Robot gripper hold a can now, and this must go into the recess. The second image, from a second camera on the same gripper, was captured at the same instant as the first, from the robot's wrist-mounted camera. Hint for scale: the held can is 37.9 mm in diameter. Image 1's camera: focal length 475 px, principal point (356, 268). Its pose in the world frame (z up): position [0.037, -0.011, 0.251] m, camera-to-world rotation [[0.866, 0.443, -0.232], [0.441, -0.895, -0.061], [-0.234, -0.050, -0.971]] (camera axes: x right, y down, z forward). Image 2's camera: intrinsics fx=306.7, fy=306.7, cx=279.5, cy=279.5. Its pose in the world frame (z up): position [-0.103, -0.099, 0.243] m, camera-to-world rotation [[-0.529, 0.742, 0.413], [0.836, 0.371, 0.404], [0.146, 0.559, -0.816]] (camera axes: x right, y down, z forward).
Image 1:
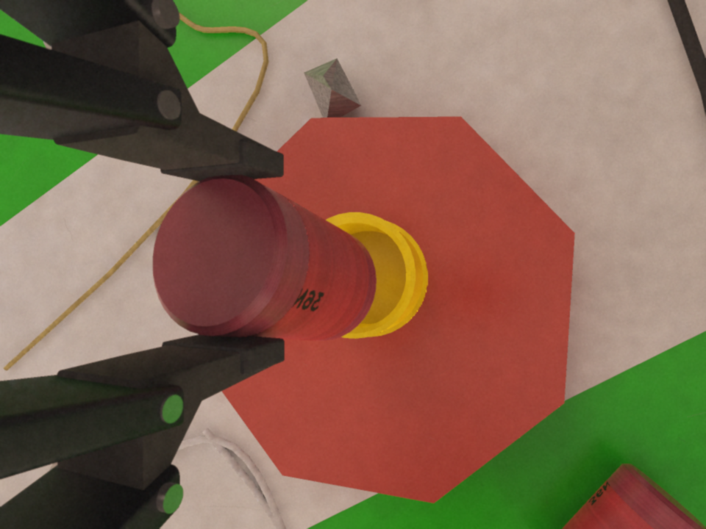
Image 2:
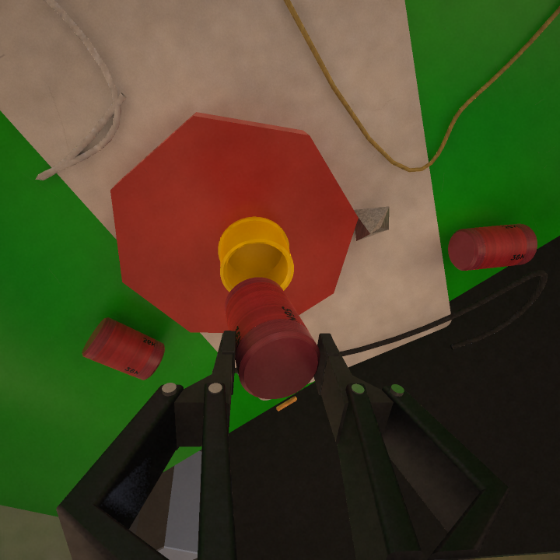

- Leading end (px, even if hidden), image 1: (326, 284)
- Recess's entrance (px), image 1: (352, 274)
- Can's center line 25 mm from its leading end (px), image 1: (288, 273)
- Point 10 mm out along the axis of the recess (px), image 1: (346, 274)
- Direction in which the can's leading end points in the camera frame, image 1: [0.38, 0.16, 0.91]
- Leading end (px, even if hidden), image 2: (255, 304)
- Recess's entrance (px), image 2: (257, 272)
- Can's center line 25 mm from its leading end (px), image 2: (264, 326)
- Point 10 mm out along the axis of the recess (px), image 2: (259, 280)
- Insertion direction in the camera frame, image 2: [-0.15, -0.56, 0.82]
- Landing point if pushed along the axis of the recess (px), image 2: (251, 272)
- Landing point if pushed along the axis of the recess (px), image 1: (352, 286)

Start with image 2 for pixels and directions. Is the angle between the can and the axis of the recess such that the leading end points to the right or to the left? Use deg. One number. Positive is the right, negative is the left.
-8

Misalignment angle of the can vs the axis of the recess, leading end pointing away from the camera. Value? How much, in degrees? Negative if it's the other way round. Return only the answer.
+8

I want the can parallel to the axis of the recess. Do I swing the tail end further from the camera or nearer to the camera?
Further

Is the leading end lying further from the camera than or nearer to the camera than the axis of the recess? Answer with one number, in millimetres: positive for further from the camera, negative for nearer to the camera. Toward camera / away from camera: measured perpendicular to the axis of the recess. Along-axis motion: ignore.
-0.9

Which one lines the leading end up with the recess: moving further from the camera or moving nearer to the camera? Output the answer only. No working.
Further
